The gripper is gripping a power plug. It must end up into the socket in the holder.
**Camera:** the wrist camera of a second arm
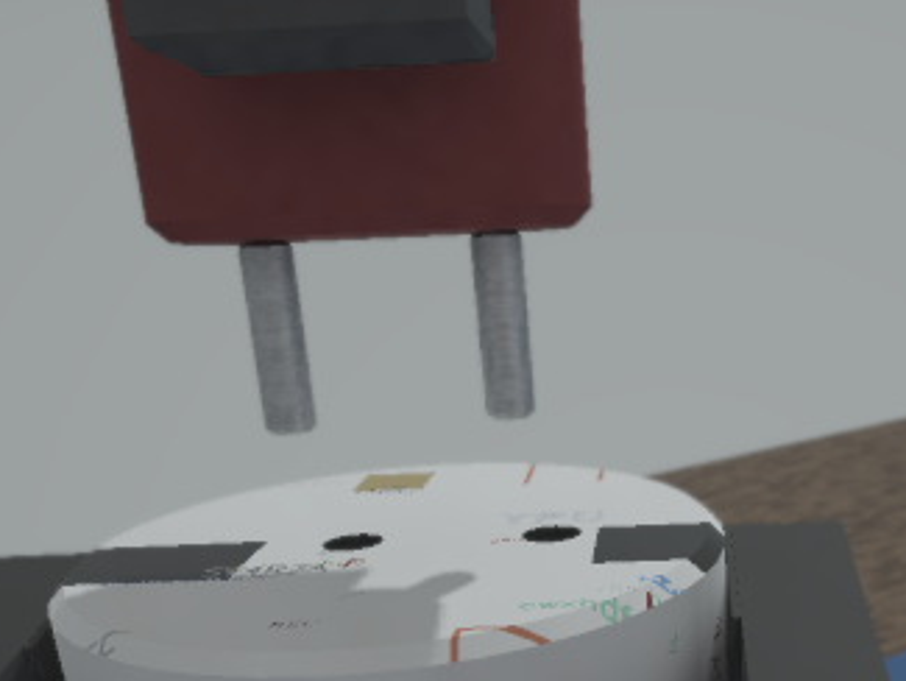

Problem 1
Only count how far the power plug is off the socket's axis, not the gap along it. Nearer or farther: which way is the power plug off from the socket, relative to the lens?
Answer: Nearer

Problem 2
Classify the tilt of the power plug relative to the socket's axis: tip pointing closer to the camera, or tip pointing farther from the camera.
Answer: Closer

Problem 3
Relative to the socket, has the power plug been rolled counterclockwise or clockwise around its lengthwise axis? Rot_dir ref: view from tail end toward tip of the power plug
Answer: Counterclockwise

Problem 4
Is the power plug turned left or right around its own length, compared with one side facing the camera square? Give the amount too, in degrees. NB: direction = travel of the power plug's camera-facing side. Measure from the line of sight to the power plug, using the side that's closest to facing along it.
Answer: 4° left

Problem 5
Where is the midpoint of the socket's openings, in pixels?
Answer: (452, 538)

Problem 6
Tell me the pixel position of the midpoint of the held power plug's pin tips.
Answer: (403, 424)

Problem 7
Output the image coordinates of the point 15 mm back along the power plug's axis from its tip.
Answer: (382, 244)

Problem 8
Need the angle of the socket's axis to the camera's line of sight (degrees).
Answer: 74

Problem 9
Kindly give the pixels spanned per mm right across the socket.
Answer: 10.6

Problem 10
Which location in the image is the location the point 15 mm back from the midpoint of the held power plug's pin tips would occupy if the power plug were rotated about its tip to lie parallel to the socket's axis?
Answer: (380, 244)

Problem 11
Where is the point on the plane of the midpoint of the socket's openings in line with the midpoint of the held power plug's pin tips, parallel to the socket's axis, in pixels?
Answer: (419, 553)

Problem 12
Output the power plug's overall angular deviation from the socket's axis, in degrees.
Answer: 4

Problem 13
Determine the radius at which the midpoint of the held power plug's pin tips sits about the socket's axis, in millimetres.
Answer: 5.0
